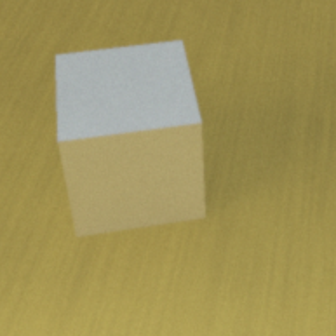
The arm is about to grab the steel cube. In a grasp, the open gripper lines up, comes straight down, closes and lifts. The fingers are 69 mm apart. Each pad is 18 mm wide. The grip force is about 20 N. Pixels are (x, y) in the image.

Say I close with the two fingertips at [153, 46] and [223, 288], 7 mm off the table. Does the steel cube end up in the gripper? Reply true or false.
true
